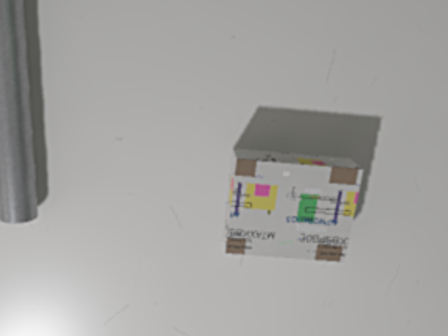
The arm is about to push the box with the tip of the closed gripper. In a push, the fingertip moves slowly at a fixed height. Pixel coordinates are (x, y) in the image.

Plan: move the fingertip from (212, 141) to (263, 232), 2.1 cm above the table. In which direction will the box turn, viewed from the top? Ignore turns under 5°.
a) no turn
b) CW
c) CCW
c
